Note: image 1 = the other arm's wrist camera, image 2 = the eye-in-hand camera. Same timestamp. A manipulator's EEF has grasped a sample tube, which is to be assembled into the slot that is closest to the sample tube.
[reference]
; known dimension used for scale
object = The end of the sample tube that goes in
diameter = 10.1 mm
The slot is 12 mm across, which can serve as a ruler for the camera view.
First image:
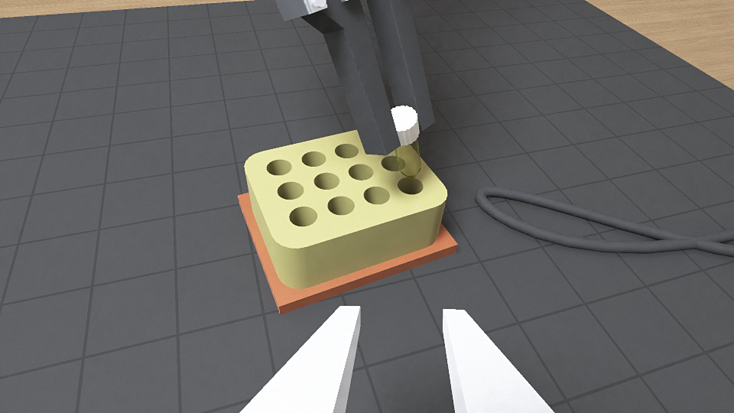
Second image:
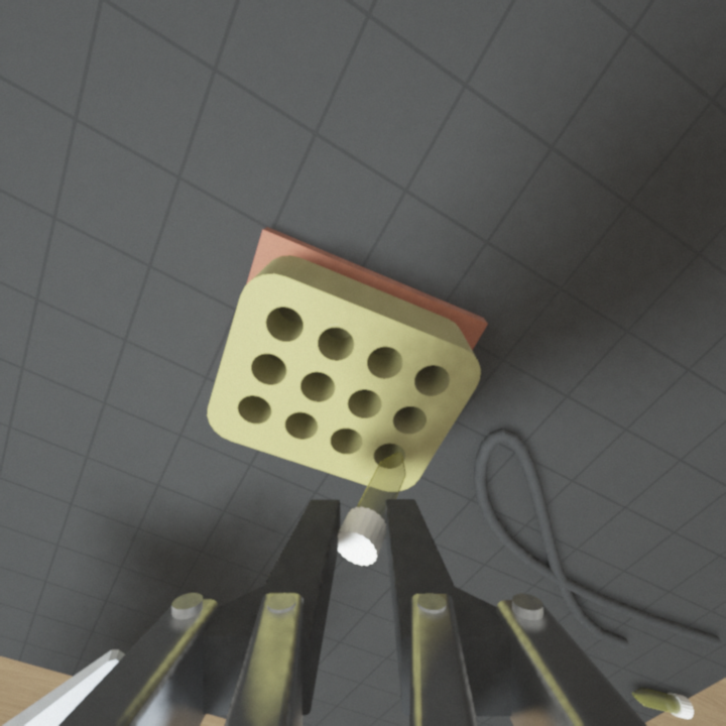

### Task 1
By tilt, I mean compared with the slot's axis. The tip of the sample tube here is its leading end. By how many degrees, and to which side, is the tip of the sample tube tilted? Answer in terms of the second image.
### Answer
21° to the right
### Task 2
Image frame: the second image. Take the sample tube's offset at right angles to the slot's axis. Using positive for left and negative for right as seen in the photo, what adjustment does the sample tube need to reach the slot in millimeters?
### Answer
+3.7 mm
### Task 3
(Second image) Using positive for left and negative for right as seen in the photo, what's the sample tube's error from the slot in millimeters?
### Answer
-3.7 mm
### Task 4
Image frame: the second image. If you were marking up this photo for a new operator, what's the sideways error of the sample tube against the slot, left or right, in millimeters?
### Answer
Right, 3.7 mm
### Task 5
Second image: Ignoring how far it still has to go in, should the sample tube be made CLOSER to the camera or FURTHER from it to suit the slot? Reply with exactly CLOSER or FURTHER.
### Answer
FURTHER
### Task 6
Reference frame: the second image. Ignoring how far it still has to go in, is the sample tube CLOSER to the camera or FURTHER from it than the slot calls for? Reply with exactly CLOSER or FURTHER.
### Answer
CLOSER
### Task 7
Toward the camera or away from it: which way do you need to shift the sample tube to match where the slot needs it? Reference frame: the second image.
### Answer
Away
